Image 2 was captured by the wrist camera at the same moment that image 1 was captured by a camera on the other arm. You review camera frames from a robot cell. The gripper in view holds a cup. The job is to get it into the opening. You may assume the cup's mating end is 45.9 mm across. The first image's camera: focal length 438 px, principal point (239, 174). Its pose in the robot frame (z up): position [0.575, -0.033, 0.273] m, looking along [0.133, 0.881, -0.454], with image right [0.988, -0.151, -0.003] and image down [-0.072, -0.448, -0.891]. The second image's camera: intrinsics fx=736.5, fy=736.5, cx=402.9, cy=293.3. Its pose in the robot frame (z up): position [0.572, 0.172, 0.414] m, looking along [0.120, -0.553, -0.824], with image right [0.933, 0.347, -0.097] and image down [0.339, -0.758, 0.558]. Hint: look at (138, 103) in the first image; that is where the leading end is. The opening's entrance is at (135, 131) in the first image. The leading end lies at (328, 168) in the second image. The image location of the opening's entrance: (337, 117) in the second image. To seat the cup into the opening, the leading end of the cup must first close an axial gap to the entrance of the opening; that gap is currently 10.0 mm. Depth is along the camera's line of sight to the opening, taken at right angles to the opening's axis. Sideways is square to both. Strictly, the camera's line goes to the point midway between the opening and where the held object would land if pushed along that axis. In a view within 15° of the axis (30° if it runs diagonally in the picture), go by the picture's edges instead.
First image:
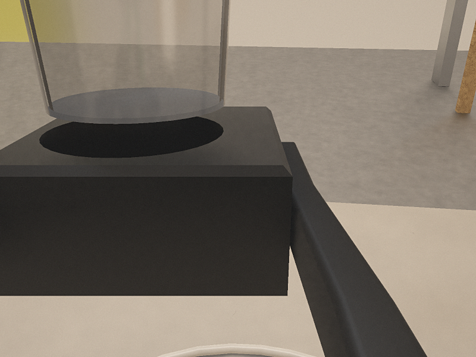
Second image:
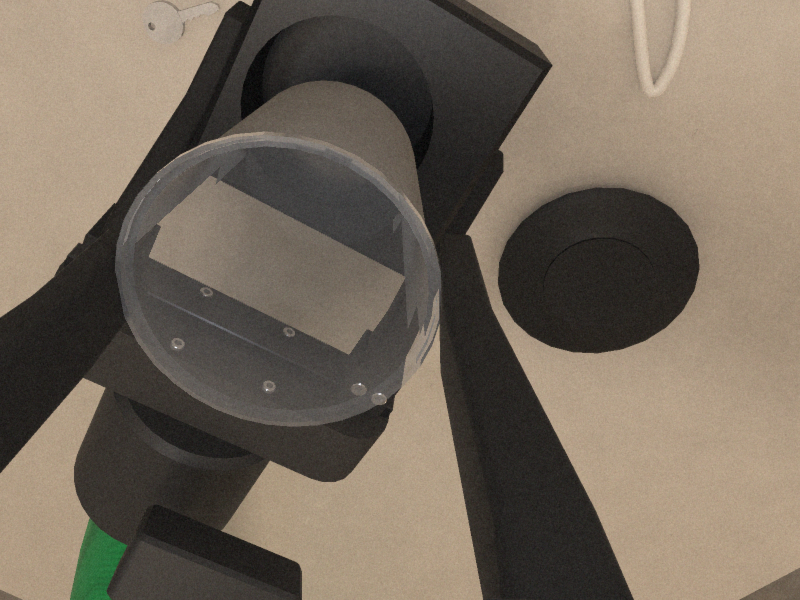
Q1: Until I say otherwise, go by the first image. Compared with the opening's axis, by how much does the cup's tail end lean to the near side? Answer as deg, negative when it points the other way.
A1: 0
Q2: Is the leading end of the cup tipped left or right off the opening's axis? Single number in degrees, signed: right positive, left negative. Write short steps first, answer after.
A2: Leading end at (138, 103)
20 mm back along its center line: (132, 24)
If it were straight, that would be at (132, 24)
The difference has a component of 0.1 px left
At about 4.11 px/mm, that's 0.1 / 4.11 = 0.0 mm
Its tail end leans asin(0.0 / 20) = 0° that way
So: 0
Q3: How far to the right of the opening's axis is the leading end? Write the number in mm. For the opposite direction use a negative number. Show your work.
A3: Leading end at (138, 103), opening at (135, 131)
Gap along the axis ≈ 10.0 mm
Pushed straight in, it lands at (141, 140)
Its miss has a component of 5.6 px right
Scale that way ≈ 3.6 px/mm
Offset = 5.6 / 3.6 = 1.6 mm
So: +1.6
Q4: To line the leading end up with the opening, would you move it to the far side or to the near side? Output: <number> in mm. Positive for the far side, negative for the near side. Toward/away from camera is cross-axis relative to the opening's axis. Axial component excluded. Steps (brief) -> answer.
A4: The first image: leading end at (138, 103), opening at (135, 131)
The second image: leading end at (328, 168), opening at (337, 117)
Let g be the gap along the axis, d the offset away from the first image's camera, and s the offset to the right in the first image
s ≈ 1.6 mm
In the first image it looks 7.1 mm out along the axis: 0.97 g + 0.24 d = 7.1
In the second image it looks 12.9 mm out along the axis: 0.28 g - 0.95 d - 0.16 s = 12.9
Solving: g = 10.0 mm, d = -10.9 mm
So: +10.9
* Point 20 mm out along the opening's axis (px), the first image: (129, 61)
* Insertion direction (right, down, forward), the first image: [0.00, 0.94, 0.34]
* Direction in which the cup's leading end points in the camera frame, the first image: [0.00, 0.94, 0.34]
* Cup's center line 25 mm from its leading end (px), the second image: (315, 202)
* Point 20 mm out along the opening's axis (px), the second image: (327, 138)
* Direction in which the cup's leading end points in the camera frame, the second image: [0.03, -0.47, 0.88]
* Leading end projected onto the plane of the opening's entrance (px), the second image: (333, 157)
